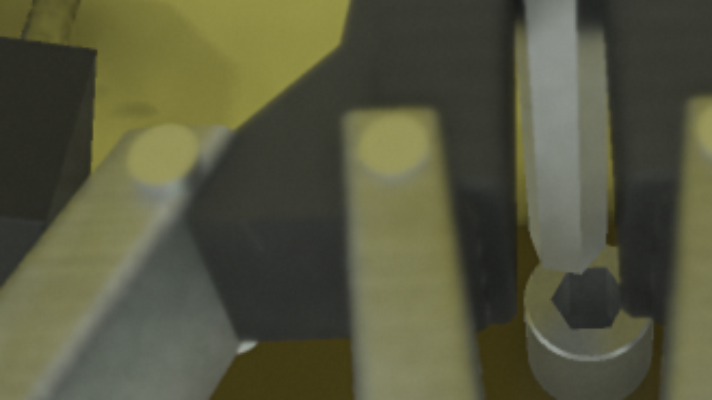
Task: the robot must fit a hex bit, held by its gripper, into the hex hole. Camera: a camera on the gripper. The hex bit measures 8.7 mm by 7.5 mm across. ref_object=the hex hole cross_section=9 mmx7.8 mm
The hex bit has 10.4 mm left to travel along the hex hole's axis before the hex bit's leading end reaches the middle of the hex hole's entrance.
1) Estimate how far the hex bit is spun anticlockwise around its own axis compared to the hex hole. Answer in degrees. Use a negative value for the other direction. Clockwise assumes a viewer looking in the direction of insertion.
-12

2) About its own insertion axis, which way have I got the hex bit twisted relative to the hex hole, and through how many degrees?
Clockwise, through 12 degrees.

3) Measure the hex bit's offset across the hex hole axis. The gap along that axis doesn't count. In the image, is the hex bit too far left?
Yes

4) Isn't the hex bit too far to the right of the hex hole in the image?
No

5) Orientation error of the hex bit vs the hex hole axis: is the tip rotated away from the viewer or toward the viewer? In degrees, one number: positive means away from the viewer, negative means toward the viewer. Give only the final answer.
5

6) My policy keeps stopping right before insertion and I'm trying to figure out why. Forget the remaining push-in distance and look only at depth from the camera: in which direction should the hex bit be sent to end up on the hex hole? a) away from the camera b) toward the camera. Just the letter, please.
b

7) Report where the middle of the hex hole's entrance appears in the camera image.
(589, 297)

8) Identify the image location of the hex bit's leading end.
(568, 242)

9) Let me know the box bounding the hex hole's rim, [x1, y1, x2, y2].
[553, 267, 625, 329]

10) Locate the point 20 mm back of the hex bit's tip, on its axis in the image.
(564, 147)

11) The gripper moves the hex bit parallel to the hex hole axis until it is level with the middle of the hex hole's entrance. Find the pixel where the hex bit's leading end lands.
(569, 291)

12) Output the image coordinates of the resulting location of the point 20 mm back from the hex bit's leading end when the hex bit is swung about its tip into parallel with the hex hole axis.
(564, 133)
